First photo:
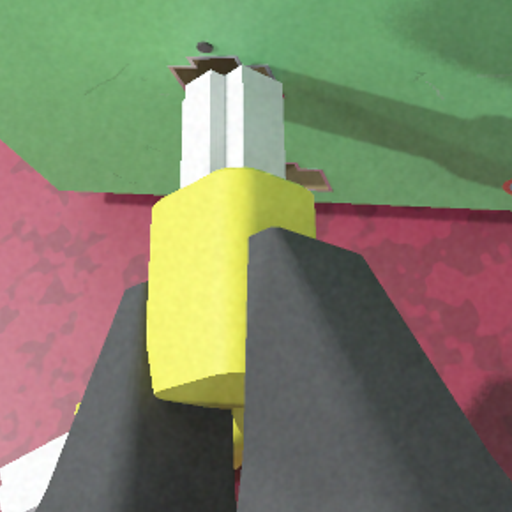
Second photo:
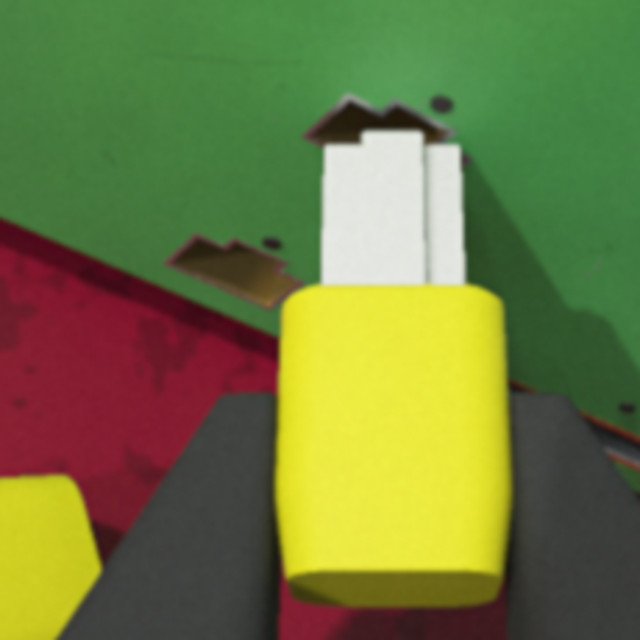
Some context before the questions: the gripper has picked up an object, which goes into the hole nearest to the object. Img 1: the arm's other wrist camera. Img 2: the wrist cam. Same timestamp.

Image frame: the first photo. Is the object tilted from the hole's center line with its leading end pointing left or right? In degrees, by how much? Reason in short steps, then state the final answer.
Leading end at (231, 91)
30 mm back along its center line: (232, 325)
If it were straight, that would be at (186, 325)
The difference has a component of 44.2 px right
At about 9.03 px/mm, that's 44.2 / 9.03 = 4.9 mm
Its rear end leans asin(4.9 / 30) = 9° that way, so its leading end points left
Answer: Left, 9°
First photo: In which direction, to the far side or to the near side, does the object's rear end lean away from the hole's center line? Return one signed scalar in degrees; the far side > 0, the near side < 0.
-4
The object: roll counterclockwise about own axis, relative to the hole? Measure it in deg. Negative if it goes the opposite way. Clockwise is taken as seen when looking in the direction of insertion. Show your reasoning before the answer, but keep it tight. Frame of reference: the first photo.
Across its leading end, its midline runs from (204, 79) to (257, 102)
Matched to the hole, that would run from (221, 73) to (241, 107)
So it's rolled about 32° counterclockwise
Answer: 32
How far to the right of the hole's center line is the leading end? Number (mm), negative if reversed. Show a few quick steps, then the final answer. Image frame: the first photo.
Leading end at (231, 91), hole at (226, 82)
Gap along the axis ≈ 1.3 mm
Pushed straight in, it lands at (233, 82)
Its miss has a component of 6.6 px right
Scale that way ≈ 7.86 px/mm
Offset = 6.6 / 7.86 = 0.8 mm
Answer: 0.8
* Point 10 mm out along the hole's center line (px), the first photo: (213, 152)
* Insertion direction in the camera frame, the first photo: [0.17, -0.88, 0.44]
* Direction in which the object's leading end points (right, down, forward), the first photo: [0.00, -0.87, 0.50]
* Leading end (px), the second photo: (391, 163)
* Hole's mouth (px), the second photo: (386, 147)
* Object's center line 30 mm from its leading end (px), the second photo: (393, 495)
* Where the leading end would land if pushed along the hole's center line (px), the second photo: (393, 152)
